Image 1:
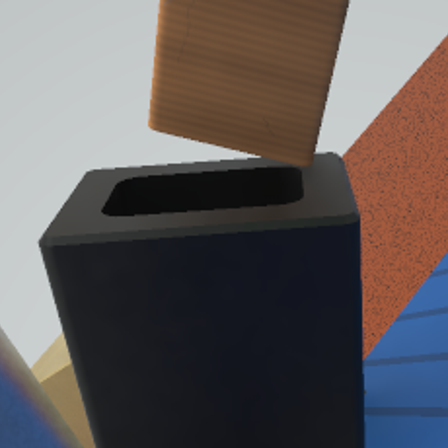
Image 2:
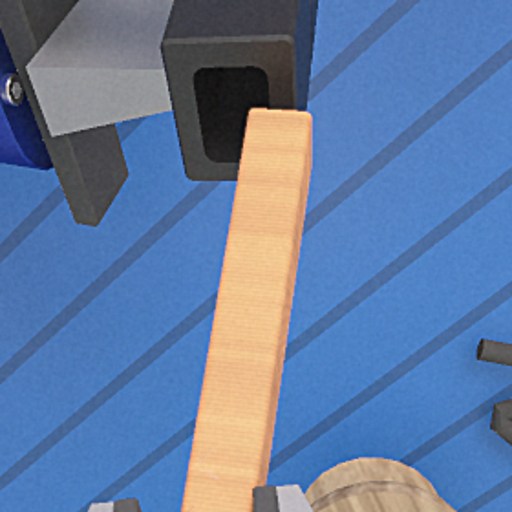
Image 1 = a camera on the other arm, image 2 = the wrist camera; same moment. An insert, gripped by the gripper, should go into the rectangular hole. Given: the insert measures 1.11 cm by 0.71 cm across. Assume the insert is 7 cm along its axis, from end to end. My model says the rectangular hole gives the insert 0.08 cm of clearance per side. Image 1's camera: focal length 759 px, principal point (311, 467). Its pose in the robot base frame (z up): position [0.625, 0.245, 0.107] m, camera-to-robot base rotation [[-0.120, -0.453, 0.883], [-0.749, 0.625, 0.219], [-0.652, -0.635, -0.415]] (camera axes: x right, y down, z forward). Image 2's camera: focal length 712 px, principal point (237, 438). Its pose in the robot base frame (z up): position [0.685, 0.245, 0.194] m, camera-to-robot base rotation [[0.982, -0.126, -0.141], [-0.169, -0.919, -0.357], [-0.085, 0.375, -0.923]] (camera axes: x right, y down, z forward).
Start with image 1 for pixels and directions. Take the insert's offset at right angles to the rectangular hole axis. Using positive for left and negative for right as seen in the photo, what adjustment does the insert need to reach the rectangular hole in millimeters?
+2 mm

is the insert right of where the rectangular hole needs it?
yes
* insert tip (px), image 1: (234, 133)
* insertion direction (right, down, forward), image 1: [0.06, 0.80, 0.59]

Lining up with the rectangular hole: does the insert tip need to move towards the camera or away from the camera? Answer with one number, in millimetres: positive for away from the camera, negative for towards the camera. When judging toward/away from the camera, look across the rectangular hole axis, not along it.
-6

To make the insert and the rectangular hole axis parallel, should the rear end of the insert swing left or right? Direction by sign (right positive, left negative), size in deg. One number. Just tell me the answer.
-16

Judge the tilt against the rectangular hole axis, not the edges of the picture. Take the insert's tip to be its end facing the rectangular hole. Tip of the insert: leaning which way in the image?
Left
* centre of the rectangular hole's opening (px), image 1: (205, 189)

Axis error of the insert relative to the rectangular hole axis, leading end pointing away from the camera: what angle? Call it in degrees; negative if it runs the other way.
+5

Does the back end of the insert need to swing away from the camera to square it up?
Yes
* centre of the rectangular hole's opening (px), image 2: (234, 117)
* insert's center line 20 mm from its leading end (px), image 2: (257, 297)
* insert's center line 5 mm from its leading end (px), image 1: (247, 54)
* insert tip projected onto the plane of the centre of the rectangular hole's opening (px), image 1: (238, 163)
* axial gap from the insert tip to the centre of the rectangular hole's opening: 2 mm
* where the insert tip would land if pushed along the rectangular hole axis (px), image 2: (283, 131)
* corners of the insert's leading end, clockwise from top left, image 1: (162, 100), (312, 137), (312, 168), (145, 128)
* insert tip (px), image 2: (281, 142)

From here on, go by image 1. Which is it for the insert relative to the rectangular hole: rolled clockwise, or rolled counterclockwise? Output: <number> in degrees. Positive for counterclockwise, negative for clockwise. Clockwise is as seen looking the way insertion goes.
-3
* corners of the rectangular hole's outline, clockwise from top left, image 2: (190, 67), (267, 65), (273, 162), (206, 162)
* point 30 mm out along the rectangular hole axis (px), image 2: (197, 311)

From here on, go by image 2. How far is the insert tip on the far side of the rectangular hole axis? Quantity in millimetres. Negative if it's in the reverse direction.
+1

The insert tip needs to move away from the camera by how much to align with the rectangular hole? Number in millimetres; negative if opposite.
-1
